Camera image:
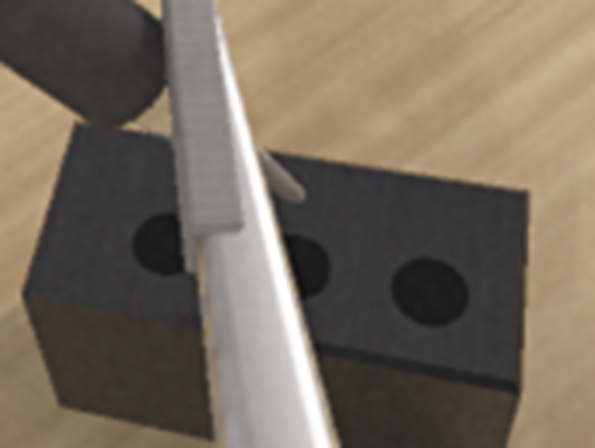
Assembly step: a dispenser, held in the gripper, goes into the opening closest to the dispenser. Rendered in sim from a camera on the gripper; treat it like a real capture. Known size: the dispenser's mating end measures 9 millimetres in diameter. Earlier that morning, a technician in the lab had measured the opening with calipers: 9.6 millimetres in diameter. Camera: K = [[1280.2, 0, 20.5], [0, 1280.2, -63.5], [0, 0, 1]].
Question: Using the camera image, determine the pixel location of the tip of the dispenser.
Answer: (298, 196)
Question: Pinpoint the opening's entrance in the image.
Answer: (294, 266)
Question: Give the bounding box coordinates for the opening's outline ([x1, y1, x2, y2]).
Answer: [257, 234, 331, 300]
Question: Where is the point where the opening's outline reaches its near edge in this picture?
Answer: (294, 300)
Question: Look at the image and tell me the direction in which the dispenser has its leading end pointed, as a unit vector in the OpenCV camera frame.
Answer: [0.68, 0.51, 0.52]
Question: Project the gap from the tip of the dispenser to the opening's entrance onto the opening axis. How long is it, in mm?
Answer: 18.1 mm
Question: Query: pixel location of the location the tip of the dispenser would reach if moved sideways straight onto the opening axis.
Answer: (293, 195)
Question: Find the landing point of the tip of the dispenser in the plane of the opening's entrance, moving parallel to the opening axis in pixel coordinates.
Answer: (299, 268)
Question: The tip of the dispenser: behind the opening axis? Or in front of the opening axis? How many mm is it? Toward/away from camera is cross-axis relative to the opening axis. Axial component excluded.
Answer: In front, 0.1 mm
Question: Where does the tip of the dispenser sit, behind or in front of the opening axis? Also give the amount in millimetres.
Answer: In front, 0.1 mm
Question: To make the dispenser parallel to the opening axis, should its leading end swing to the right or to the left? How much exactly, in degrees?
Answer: Left, 33.5°
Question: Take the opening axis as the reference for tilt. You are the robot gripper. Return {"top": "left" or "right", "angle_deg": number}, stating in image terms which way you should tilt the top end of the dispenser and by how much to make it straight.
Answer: {"top": "right", "angle_deg": 33.5}
